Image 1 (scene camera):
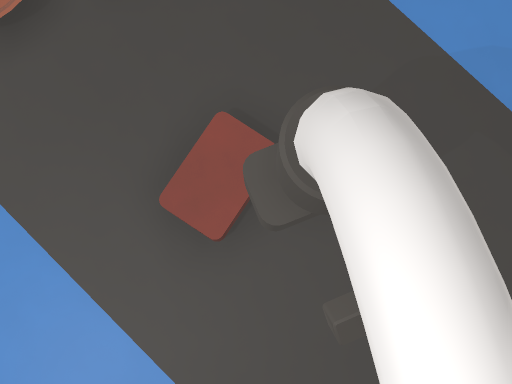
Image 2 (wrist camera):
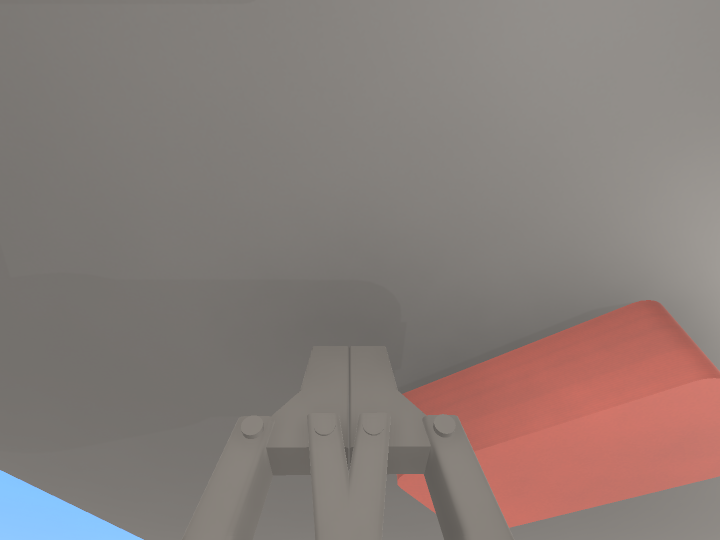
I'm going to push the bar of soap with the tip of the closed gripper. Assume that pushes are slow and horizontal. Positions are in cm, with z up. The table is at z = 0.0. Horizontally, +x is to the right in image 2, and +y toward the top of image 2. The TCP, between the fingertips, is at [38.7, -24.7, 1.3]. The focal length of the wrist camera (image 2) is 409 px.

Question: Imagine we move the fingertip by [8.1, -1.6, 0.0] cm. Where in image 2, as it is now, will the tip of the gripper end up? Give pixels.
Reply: [622, 391]

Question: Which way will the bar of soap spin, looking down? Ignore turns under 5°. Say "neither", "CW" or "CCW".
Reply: CW

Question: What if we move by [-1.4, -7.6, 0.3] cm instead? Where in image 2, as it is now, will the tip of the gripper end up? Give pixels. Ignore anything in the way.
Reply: [316, 498]
